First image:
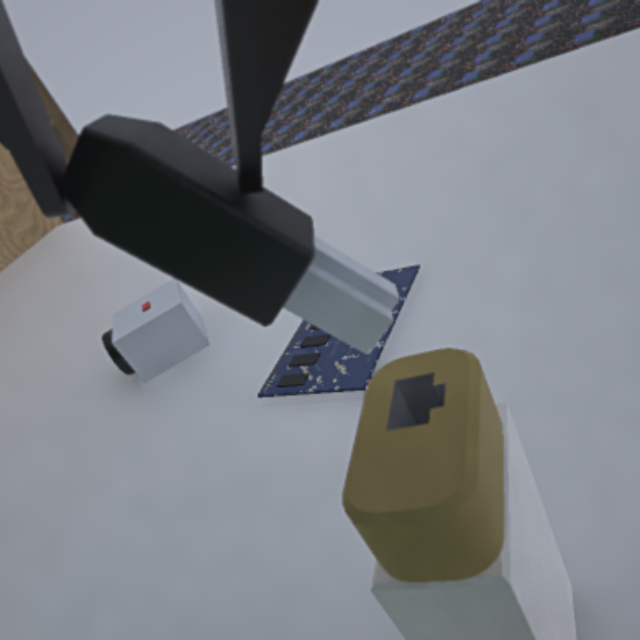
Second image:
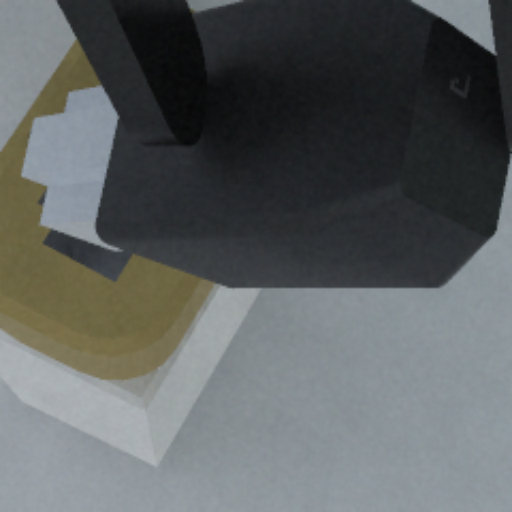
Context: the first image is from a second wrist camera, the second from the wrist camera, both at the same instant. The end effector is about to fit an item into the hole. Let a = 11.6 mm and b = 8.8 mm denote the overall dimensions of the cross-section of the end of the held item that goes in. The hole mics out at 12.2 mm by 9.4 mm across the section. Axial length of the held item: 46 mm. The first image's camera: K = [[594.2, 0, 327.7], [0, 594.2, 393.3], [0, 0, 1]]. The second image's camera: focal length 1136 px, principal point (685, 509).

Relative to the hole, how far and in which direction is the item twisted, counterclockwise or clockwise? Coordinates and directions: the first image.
It's twisted 18° counterclockwise.
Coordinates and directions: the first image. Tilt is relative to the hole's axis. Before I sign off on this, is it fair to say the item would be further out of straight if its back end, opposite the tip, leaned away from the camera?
Yes
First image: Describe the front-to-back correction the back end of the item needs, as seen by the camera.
Leaning toward the camera
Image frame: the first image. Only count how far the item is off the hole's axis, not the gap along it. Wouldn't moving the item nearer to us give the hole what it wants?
Yes
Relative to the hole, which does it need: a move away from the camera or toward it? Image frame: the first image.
toward
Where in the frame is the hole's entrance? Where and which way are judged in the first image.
(411, 400)
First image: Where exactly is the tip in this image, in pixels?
(377, 320)
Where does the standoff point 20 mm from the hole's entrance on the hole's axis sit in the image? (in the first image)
(364, 304)
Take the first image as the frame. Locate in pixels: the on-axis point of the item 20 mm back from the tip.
(262, 253)
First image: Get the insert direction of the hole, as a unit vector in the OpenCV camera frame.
[0.42, 0.71, 0.57]
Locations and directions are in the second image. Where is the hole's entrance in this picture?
(111, 211)
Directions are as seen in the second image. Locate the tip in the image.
(91, 173)
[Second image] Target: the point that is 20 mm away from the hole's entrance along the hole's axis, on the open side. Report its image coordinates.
(98, 140)
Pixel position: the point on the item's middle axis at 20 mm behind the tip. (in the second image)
(226, 158)
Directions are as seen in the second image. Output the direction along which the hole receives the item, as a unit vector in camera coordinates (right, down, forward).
[-0.40, 0.06, 0.91]
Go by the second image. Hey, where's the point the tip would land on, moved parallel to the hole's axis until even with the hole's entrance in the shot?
(102, 226)
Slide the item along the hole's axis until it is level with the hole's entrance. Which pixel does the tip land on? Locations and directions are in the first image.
(412, 393)
